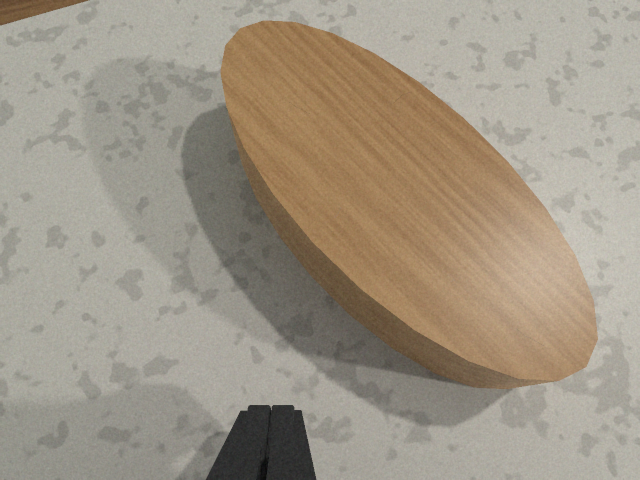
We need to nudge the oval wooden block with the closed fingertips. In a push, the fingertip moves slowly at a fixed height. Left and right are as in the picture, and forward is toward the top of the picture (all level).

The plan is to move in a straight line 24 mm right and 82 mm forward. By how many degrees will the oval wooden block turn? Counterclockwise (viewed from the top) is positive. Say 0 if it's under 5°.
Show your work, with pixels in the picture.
The push goes from (271, 426) to (356, 148).
In the picture, it goes mostly up.
The center of mass is at (383, 202).
The push's line passes left of the center of mass.
Pushing up, left of the center of mass, turns it clockwise.
Answer: -26
